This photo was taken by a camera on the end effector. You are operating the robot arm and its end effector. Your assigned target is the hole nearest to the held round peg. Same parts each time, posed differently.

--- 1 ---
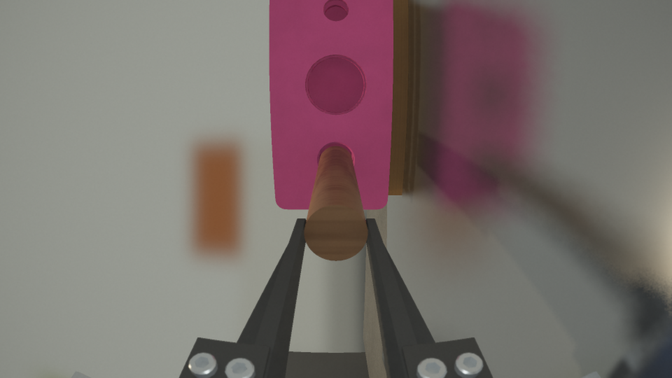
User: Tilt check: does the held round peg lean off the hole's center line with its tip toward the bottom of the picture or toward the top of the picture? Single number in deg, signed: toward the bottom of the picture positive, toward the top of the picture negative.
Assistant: 0
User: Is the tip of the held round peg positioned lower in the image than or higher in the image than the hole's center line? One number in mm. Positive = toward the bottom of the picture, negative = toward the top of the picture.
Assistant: 0
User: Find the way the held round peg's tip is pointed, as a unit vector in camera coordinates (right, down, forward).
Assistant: [0.00, -0.33, 0.94]

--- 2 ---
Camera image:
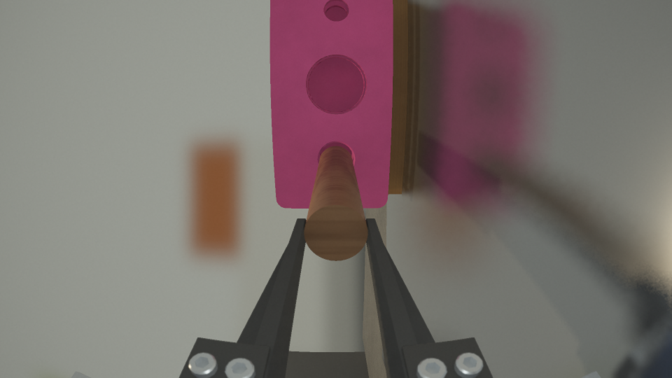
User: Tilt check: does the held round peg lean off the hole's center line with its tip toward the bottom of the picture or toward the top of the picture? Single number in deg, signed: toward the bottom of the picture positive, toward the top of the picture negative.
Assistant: 0
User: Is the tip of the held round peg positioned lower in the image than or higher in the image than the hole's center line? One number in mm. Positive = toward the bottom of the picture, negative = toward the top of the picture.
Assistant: 0
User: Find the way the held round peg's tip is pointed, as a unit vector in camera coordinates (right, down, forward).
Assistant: [0.00, -0.33, 0.94]

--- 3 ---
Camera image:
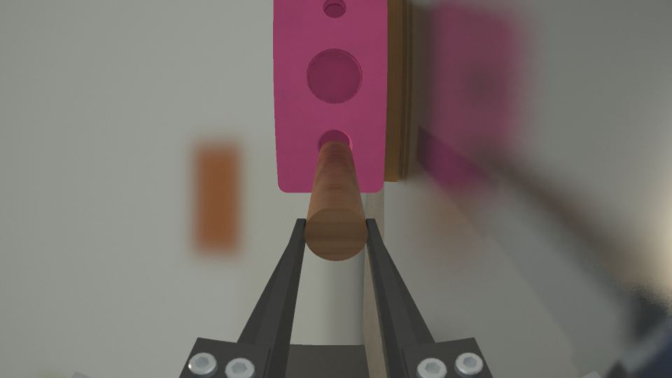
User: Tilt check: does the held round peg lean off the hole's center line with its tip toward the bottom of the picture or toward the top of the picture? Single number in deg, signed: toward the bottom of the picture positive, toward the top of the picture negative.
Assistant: -3
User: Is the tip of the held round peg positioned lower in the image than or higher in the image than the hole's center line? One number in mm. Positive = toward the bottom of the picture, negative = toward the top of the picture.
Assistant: +3
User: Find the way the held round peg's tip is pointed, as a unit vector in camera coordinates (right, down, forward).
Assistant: [0.00, -0.38, 0.93]

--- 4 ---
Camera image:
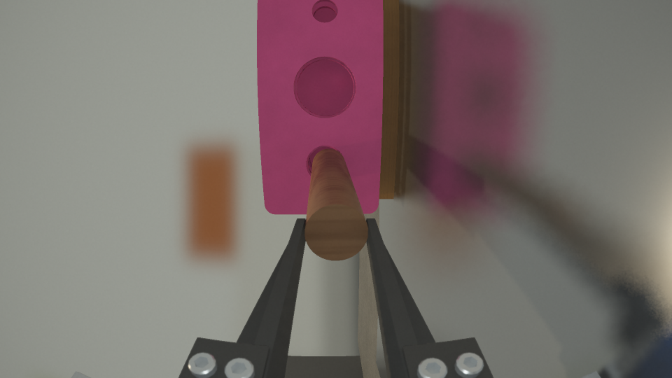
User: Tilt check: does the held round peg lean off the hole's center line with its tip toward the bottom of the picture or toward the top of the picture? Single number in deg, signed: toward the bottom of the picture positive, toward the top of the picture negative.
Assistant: +1
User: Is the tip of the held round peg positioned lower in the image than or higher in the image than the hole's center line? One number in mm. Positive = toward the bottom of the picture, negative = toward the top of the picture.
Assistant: 0
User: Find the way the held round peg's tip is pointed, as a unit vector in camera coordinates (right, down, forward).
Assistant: [-0.05, -0.31, 0.95]

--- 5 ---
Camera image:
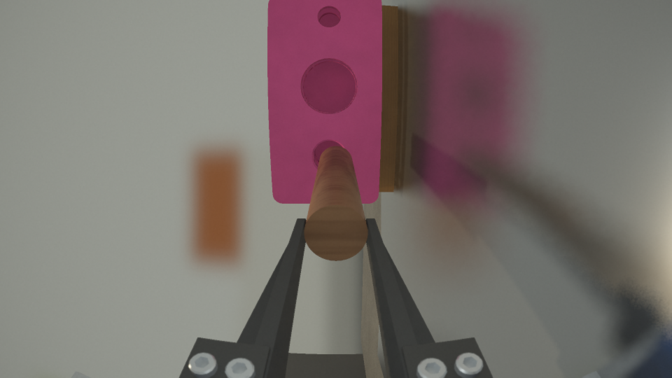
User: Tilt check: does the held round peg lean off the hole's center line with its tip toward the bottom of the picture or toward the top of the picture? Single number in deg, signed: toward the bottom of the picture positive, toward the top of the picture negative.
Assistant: -2
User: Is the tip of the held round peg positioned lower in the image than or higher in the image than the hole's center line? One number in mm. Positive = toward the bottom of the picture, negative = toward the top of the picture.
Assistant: 0
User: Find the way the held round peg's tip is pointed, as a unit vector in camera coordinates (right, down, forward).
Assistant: [0.00, -0.33, 0.94]

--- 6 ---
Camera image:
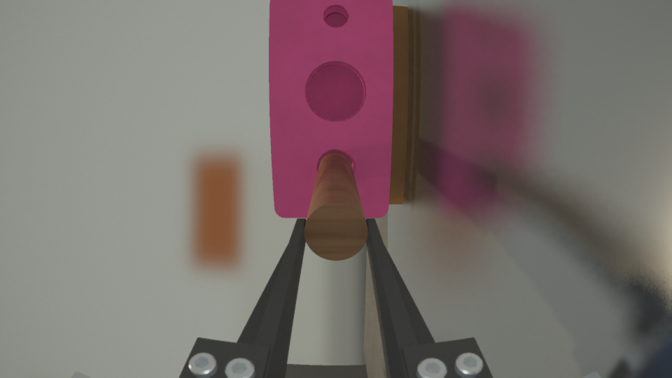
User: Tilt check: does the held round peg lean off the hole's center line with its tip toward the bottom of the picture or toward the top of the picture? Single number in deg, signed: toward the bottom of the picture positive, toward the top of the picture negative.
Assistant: 0
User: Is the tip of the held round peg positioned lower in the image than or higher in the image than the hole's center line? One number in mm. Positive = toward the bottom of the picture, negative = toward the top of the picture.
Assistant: 0
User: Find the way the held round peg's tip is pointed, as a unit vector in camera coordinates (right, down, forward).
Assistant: [0.00, -0.29, 0.96]

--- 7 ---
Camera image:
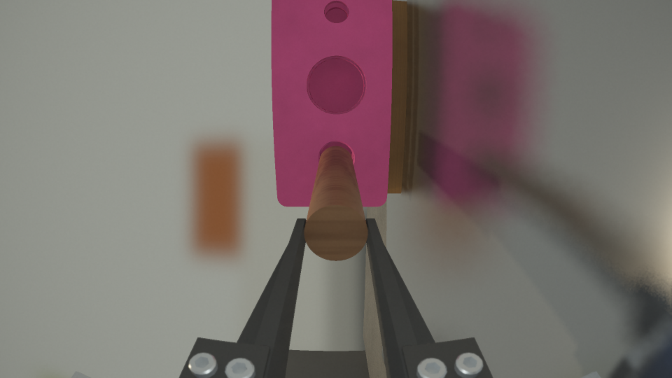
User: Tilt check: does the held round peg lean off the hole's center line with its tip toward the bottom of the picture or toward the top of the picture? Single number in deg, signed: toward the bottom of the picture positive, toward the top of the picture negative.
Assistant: 0
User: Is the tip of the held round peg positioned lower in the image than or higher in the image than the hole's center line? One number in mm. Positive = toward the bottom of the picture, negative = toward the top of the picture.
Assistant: 0
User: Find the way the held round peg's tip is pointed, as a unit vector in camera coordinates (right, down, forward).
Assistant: [0.00, -0.33, 0.94]

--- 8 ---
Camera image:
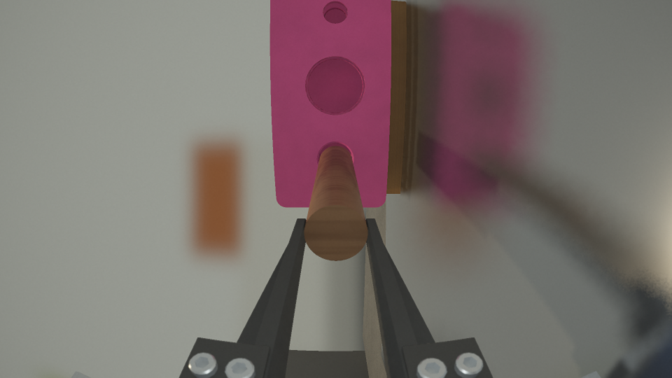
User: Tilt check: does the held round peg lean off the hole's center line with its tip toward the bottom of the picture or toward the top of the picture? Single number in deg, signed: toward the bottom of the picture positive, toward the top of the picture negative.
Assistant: 0
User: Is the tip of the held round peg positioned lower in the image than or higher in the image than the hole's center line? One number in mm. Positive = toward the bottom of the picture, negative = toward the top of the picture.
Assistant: -1
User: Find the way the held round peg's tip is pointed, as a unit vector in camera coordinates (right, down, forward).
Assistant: [0.00, -0.34, 0.94]
